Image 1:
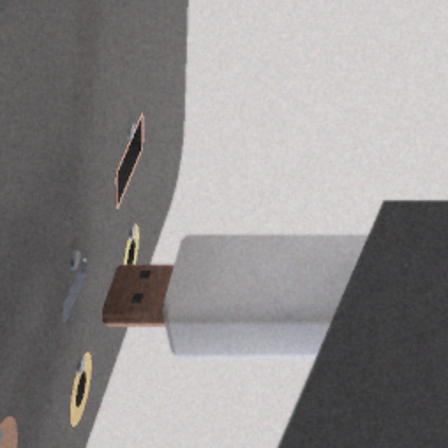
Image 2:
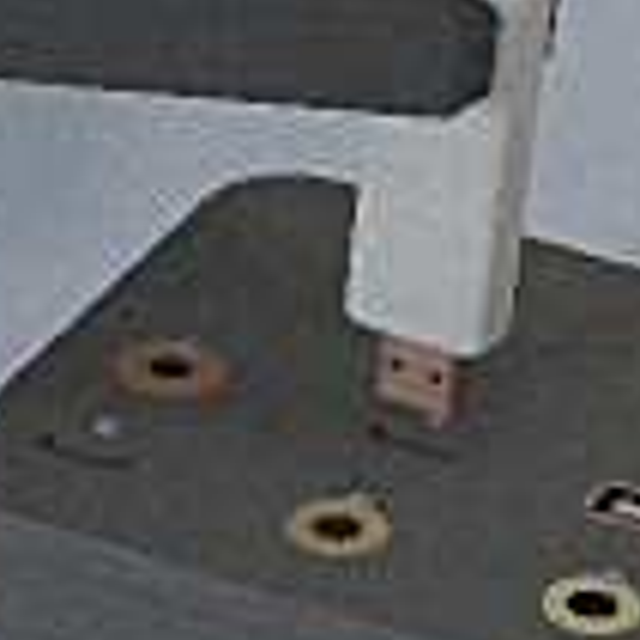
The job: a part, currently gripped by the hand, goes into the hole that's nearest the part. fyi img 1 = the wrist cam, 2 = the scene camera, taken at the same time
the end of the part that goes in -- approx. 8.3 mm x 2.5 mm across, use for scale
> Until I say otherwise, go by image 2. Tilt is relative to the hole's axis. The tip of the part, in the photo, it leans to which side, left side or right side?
left
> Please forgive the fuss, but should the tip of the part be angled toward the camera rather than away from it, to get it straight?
No
